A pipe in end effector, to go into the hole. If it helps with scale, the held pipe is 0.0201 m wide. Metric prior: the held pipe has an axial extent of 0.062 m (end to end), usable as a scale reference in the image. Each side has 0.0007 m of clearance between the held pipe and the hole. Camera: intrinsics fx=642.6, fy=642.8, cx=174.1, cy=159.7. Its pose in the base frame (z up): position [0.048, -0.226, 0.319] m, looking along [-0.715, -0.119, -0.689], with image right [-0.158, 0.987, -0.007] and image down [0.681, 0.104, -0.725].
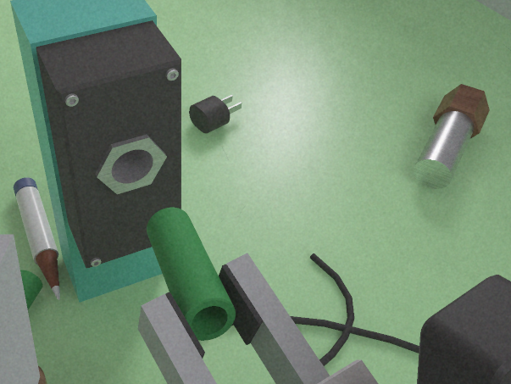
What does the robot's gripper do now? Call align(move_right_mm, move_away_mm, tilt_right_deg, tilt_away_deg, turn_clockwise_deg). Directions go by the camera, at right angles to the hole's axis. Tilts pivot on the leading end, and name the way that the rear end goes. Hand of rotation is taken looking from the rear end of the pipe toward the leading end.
align(-1.5, -1.1, 3, 16, 0)

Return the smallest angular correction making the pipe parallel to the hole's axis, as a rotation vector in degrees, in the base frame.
[-8, 12, 8]

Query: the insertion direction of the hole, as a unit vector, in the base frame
[-0.85, -0.53, 0.00]

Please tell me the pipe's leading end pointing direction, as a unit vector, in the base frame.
[-0.88, -0.40, -0.25]
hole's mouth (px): [132, 166]
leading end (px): [168, 226]
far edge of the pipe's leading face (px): [176, 242]
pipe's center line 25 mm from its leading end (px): [183, 260]
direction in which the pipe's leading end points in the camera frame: [-0.25, -0.47, 0.85]
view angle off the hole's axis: 47°
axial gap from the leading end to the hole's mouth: 41.6 mm
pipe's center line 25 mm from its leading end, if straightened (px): [191, 268]
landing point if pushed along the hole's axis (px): [136, 166]
